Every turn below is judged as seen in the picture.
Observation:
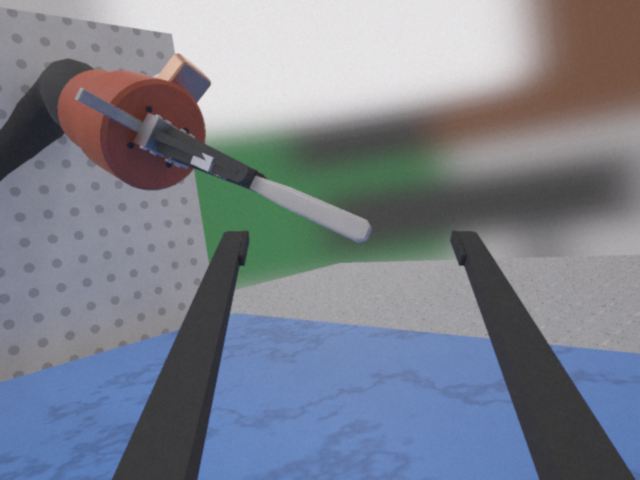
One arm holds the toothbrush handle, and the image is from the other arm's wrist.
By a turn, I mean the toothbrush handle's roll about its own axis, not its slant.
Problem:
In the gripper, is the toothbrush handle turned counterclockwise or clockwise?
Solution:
Counterclockwise

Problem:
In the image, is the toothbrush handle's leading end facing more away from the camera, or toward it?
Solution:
Toward
